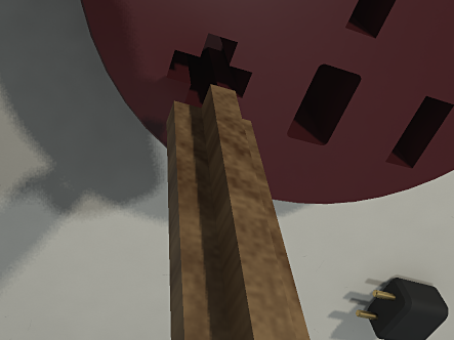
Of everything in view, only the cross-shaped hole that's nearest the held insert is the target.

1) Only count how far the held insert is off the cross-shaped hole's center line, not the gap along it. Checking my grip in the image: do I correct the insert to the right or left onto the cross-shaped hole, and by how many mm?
Right, 3 mm
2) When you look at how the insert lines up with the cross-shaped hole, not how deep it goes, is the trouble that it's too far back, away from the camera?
Yes
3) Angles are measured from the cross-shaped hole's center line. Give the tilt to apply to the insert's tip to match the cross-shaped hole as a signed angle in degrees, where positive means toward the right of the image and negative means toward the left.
-2°
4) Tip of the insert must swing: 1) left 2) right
1
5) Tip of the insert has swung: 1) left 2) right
2
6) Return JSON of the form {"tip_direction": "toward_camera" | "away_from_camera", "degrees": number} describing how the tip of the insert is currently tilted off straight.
{"tip_direction": "toward_camera", "degrees": 3}
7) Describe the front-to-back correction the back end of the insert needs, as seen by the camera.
Leaning toward the camera
